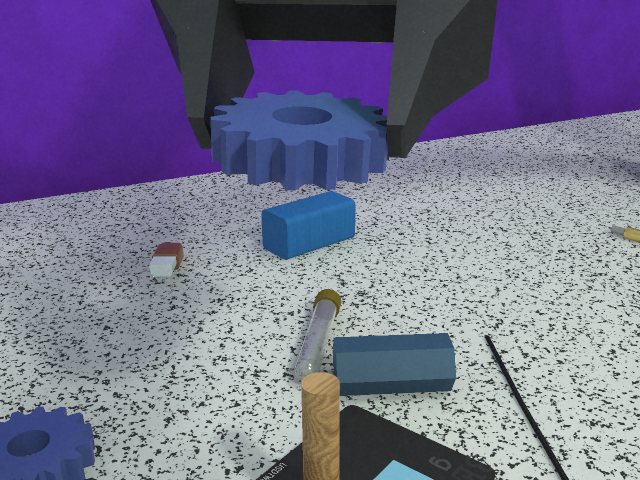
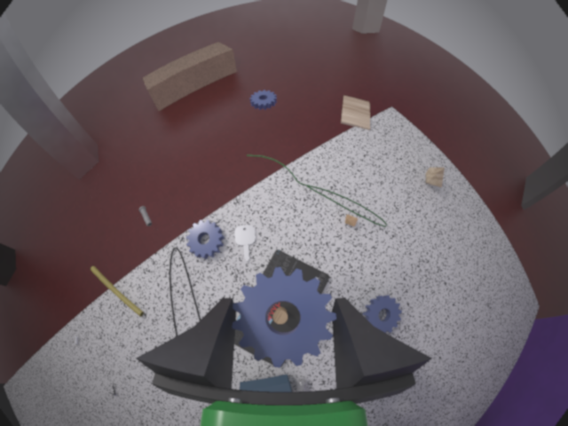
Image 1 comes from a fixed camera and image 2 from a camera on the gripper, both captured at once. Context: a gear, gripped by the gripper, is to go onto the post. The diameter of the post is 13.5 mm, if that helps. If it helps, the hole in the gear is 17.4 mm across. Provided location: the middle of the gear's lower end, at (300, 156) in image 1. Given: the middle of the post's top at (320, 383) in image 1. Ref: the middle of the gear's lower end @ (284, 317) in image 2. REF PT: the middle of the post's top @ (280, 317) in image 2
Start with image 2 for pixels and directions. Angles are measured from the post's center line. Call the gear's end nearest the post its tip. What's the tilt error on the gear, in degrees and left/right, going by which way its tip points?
3.2° right
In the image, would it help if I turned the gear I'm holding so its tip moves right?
No
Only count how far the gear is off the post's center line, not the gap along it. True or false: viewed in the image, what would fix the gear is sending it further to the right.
False
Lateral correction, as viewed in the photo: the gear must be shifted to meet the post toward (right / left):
Left
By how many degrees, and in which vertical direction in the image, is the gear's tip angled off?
3.3° down
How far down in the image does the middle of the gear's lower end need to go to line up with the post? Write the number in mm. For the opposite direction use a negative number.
+7.6
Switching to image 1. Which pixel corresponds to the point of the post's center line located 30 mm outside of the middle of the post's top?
(319, 307)
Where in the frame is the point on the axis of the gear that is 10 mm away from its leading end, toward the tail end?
(301, 123)
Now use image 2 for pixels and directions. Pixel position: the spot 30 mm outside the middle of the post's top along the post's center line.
(279, 320)
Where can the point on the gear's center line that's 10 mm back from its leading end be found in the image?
(283, 317)
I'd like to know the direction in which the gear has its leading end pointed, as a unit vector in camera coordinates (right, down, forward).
[0.06, 0.44, 0.90]
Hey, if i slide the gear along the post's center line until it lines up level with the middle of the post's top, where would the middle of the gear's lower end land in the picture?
(284, 309)
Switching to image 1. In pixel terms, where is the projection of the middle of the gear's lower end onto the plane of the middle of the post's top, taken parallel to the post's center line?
(305, 394)
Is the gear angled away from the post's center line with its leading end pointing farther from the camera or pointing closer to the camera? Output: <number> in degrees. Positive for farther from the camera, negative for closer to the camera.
+3.9
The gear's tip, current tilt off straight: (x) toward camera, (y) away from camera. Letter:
y
